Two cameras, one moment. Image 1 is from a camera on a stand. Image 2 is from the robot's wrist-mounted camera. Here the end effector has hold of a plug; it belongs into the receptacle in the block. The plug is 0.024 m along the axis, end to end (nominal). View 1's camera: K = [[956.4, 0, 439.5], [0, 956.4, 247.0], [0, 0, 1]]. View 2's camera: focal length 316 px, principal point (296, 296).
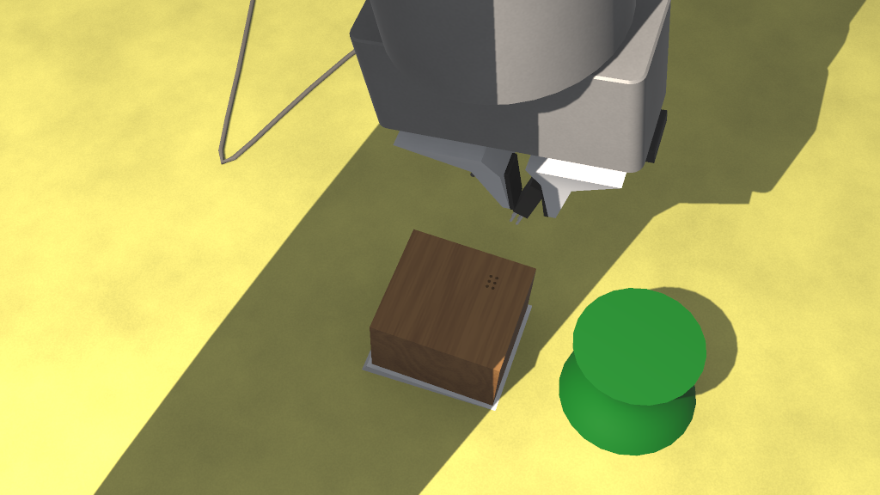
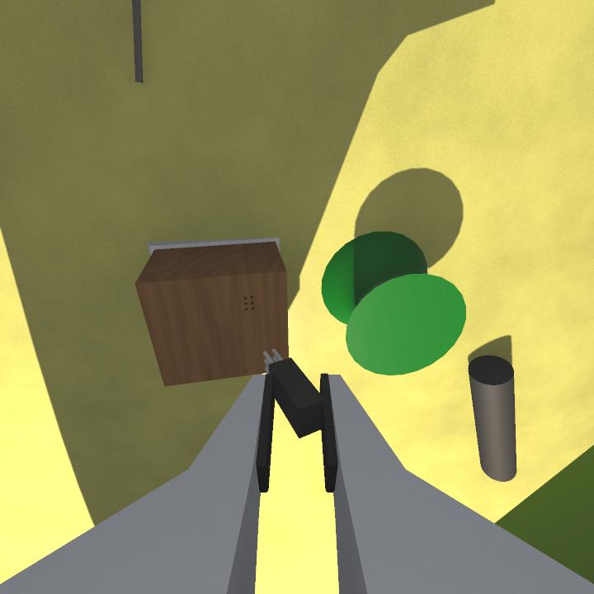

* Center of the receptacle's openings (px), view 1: (492, 282)
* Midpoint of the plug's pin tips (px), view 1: (515, 217)
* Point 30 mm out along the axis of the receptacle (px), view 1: (498, 243)
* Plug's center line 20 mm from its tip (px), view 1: (536, 188)
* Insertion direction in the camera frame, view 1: [-0.03, 0.53, 0.85]
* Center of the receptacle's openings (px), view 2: (249, 303)
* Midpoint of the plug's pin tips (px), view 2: (270, 359)
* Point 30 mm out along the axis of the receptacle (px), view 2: (254, 351)
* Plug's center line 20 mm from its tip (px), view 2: (302, 406)
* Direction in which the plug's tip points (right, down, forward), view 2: [-0.43, -0.36, 0.83]
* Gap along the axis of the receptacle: 41.8 mm
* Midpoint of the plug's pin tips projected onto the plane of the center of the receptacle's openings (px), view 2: (258, 289)
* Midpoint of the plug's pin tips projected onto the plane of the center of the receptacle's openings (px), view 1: (505, 273)
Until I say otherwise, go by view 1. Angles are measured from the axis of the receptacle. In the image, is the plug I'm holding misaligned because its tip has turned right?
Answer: No
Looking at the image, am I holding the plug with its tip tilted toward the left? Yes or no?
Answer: Yes
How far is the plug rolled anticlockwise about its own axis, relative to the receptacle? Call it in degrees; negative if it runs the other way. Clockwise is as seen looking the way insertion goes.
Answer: 0
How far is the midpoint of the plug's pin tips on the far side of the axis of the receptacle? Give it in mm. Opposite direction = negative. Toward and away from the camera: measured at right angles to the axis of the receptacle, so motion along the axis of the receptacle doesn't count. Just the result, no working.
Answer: 5.3
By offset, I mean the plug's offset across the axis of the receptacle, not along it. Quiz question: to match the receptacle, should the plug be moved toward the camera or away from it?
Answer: Toward it
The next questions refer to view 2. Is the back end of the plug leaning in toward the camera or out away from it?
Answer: toward
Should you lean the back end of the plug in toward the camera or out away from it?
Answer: away
